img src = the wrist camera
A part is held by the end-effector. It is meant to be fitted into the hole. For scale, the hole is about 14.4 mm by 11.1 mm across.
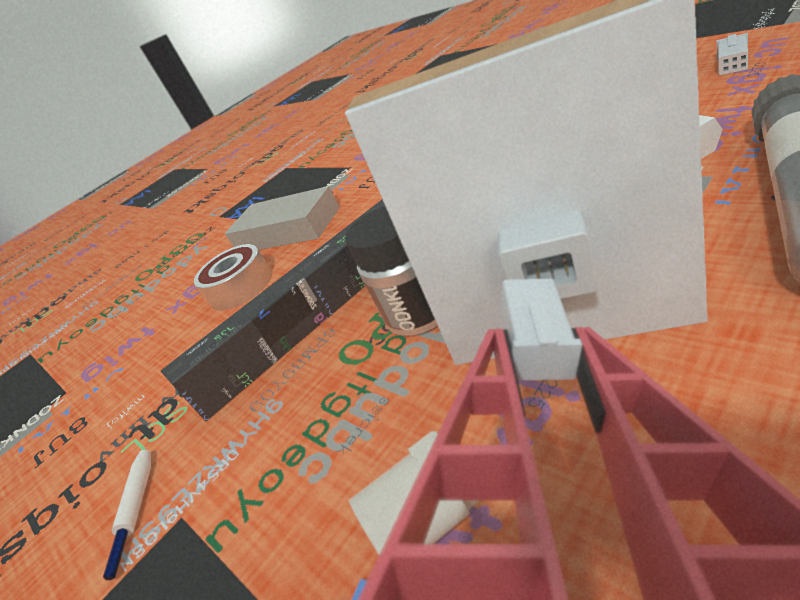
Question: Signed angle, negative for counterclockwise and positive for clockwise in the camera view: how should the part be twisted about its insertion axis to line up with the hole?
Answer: -18°
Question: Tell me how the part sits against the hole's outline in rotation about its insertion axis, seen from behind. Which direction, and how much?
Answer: Clockwise, 18 degrees
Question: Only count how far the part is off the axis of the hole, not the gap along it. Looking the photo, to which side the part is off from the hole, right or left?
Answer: Left
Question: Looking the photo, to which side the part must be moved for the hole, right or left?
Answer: Right
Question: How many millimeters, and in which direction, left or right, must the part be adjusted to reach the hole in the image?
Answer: 7.0 mm, right
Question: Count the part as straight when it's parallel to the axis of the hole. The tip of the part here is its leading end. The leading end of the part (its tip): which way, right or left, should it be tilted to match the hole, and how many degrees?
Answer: Right, 6°
